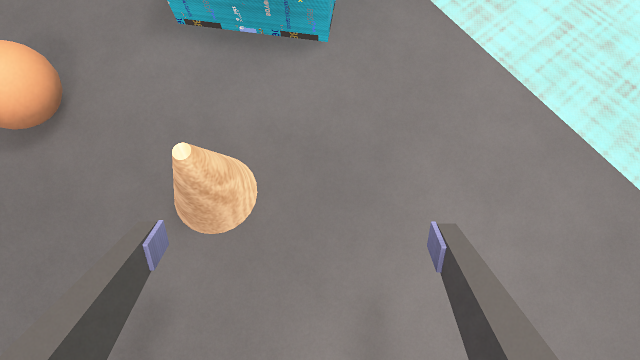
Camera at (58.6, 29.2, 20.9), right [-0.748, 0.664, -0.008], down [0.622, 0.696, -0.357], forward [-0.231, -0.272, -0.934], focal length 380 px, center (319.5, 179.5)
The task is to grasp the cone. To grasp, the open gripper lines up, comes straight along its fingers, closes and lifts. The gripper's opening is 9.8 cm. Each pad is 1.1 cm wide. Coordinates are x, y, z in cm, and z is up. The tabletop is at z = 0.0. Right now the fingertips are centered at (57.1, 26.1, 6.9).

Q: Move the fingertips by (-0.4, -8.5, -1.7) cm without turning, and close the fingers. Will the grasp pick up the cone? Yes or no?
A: No
